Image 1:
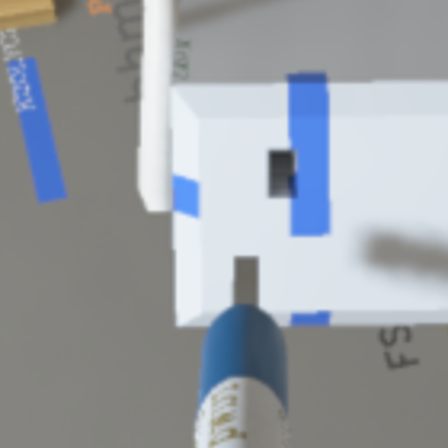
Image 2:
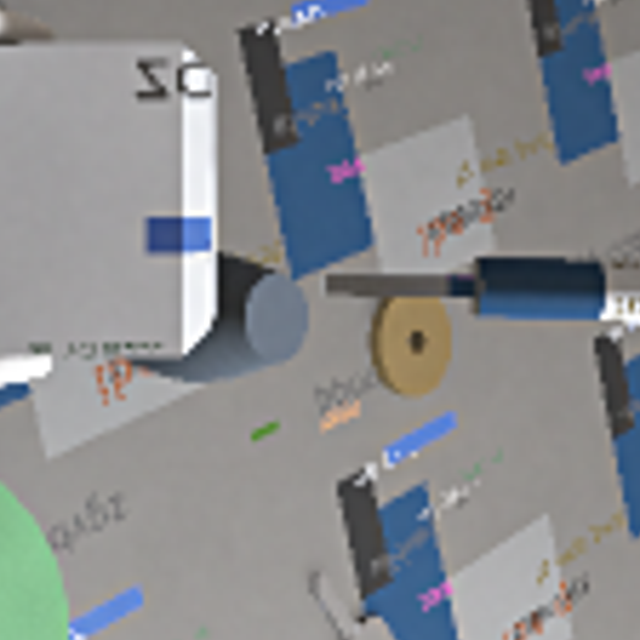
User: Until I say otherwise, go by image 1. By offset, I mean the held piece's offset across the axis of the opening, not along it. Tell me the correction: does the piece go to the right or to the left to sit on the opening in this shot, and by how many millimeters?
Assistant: To the right, 3 millimeters
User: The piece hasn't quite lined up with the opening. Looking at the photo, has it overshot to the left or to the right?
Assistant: It has overshot to the left.
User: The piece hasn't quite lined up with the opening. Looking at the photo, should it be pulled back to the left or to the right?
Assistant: It should be pulled back to the right.
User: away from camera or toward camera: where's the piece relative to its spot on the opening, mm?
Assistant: away from camera, 4 mm
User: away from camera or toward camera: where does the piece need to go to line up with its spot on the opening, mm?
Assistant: toward camera, 4 mm
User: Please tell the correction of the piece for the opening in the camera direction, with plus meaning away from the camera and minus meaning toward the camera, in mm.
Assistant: -4 mm
